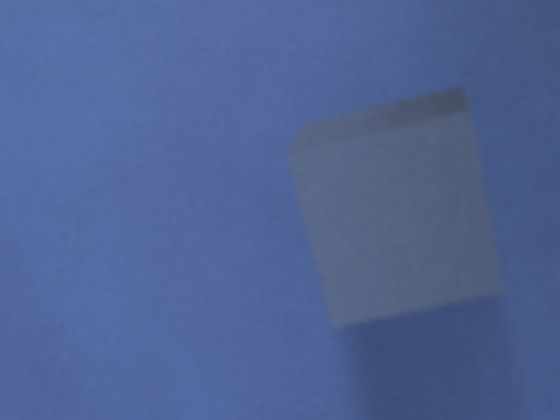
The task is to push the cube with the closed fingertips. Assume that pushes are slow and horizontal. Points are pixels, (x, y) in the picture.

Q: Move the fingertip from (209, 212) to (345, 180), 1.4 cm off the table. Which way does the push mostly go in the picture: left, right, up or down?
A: right

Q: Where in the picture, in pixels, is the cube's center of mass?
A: (399, 203)

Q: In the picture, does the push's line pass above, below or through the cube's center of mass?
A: Above it

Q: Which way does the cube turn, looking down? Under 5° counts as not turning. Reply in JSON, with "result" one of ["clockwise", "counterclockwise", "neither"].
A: {"result": "clockwise"}
